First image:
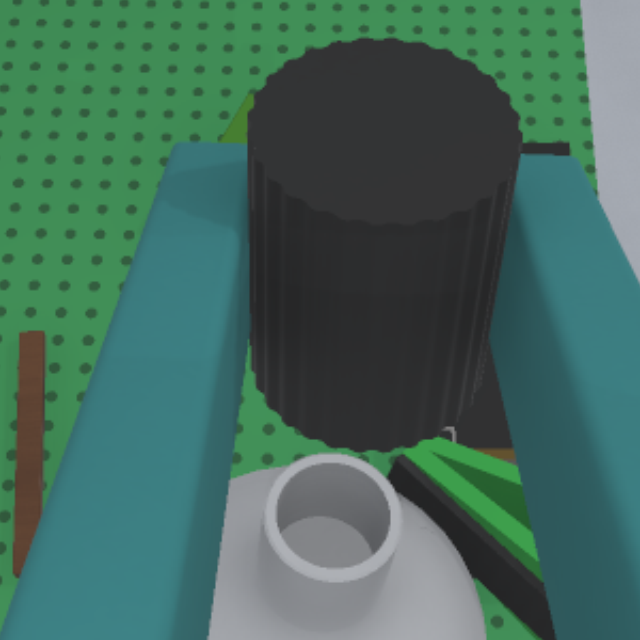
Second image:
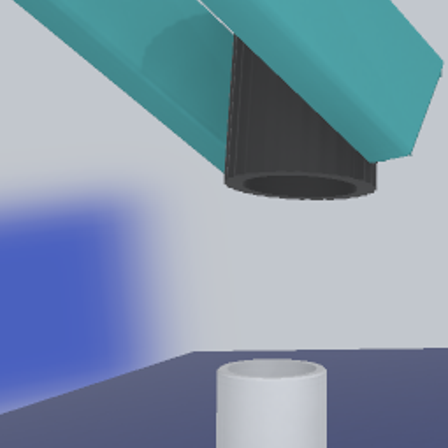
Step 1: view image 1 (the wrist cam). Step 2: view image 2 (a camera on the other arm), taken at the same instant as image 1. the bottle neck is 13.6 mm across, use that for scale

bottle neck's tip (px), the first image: (333, 514)
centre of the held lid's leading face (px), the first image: (366, 356)
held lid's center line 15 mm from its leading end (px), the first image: (376, 237)
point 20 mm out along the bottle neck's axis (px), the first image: (356, 411)
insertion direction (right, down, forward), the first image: [-0.10, 0.59, 0.80]
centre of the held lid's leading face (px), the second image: (300, 187)
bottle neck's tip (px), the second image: (272, 368)
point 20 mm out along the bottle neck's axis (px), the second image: (273, 206)
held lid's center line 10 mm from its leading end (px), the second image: (303, 113)
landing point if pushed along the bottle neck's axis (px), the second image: (299, 364)
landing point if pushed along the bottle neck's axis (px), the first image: (339, 477)

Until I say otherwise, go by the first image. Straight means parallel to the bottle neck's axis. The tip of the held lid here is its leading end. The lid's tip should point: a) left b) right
a

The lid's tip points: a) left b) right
b

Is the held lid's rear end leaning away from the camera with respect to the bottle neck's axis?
yes

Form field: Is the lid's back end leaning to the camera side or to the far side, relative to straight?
The back end leans 6° to the far side.

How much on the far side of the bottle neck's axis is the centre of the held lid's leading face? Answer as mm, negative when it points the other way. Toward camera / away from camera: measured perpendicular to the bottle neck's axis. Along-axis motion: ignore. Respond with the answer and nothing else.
4

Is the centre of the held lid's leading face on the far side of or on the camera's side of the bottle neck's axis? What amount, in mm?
4 mm to the far side
